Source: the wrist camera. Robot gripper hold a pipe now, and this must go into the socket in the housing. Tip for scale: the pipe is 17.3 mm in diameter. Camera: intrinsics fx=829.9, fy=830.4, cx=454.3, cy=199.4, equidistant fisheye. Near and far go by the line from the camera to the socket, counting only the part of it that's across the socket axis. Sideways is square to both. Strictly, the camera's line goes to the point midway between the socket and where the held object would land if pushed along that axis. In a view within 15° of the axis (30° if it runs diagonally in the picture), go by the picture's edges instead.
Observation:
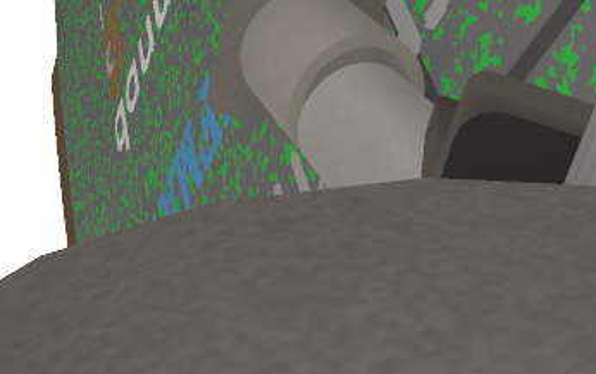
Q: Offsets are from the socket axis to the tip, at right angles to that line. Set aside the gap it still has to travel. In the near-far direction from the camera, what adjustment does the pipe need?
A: Move it farther from the camera.
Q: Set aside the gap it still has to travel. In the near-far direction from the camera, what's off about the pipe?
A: It's too near the camera.
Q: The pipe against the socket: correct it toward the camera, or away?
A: away
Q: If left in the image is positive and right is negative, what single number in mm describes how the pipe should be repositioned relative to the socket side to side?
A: -1.9 mm
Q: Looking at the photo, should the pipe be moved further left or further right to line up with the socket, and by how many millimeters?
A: Further right, 1.9 mm
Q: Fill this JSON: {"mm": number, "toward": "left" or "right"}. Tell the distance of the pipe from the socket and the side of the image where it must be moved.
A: {"mm": 1.9, "toward": "right"}
